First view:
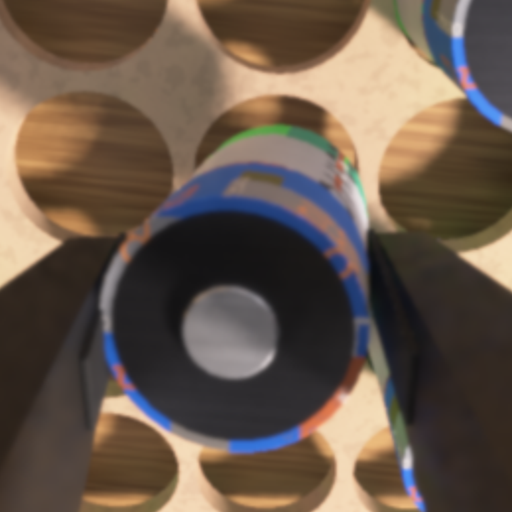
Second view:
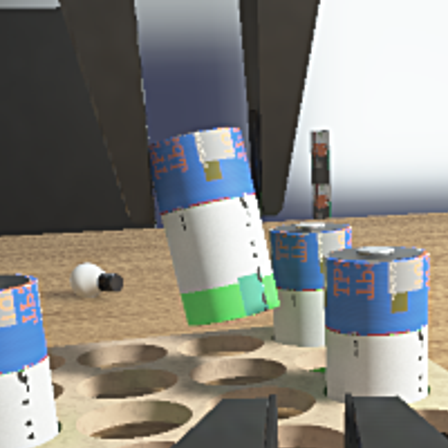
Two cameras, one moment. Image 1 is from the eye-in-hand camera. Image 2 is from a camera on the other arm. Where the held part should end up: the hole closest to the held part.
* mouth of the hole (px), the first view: (276, 175)
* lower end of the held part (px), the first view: (278, 212)
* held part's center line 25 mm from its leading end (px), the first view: (264, 248)
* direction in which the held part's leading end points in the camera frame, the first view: [0.13, -0.26, 0.96]
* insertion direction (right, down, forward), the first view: [-0.01, -0.41, 0.91]
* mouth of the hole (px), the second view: (238, 371)
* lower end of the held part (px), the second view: (233, 315)
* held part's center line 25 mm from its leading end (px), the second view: (217, 245)
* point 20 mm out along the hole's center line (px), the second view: (234, 316)
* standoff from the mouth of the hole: 20.4 mm
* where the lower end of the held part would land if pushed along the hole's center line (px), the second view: (237, 371)
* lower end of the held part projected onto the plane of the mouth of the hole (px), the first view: (275, 175)

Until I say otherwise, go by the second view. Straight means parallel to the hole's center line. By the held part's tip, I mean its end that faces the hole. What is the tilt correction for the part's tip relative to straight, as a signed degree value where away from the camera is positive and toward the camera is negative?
+7°

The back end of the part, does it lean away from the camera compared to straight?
Yes

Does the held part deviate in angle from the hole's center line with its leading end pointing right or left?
right
